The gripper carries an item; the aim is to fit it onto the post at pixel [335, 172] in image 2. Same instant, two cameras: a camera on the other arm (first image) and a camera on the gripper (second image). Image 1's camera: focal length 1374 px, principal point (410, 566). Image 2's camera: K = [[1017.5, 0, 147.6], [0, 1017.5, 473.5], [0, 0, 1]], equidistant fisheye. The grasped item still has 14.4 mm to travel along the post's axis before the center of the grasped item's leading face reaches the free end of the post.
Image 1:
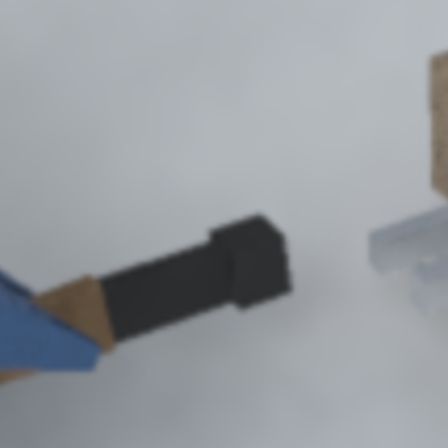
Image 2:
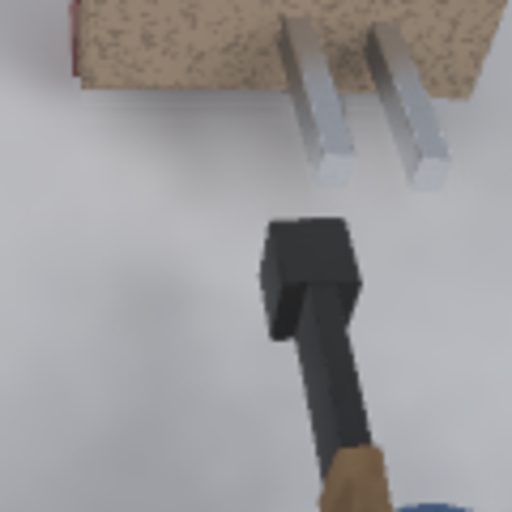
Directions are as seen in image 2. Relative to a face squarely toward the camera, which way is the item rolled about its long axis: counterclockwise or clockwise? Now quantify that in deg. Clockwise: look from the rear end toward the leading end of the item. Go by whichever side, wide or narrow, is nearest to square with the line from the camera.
17 degrees clockwise
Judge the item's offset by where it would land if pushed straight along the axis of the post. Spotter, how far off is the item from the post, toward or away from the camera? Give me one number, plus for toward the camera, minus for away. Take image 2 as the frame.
+4.1 mm
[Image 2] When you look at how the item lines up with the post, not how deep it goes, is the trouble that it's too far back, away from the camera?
No
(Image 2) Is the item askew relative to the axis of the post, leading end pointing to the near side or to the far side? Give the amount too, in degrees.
0 degrees
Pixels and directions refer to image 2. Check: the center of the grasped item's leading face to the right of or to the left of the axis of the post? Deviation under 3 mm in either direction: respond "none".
Left
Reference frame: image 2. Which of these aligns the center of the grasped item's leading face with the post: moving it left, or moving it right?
Right
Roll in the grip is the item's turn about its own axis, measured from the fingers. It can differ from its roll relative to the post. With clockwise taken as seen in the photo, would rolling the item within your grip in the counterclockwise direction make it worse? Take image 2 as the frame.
No
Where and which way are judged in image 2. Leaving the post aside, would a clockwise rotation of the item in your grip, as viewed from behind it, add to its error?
Yes
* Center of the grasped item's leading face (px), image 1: (277, 252)
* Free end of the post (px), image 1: (375, 254)
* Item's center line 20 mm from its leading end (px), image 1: (166, 290)
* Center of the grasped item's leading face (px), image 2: (301, 247)
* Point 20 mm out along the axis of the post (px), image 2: (367, 291)
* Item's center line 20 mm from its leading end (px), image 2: (331, 387)
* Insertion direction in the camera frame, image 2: [-0.08, -0.88, 0.46]
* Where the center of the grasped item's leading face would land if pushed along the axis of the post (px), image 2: (281, 163)
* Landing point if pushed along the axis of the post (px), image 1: (352, 226)
